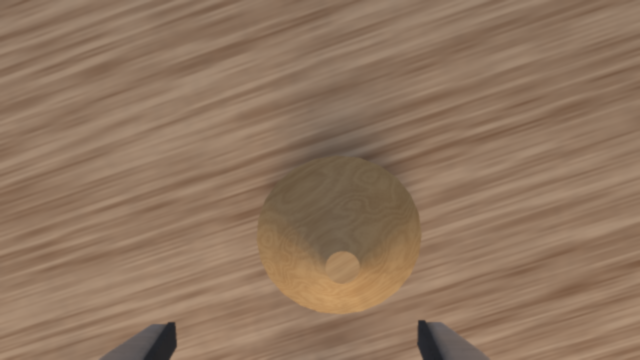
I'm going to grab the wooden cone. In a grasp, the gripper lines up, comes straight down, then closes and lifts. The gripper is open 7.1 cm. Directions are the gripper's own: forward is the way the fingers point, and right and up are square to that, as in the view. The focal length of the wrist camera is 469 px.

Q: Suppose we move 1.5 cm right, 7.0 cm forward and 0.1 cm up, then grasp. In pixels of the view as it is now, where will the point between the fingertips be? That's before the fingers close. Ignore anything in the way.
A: (338, 250)

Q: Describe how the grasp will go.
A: It slips out of the fingers as they lift.

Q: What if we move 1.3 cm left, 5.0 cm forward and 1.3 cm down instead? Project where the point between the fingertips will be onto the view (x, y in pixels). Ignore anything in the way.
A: (271, 301)
